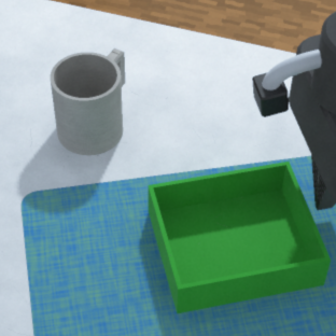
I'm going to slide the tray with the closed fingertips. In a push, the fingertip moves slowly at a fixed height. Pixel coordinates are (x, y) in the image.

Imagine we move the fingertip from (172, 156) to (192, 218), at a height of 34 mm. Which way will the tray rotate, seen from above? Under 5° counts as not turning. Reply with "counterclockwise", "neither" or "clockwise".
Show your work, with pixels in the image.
In the image, it goes mostly down.
The center of mass is at (234, 238). Projected to the push's height, it's at (236, 224).
The push's line passes left of the center of mass.
Pushing down, left of the center of mass, turns it counterclockwise.
Answer: counterclockwise
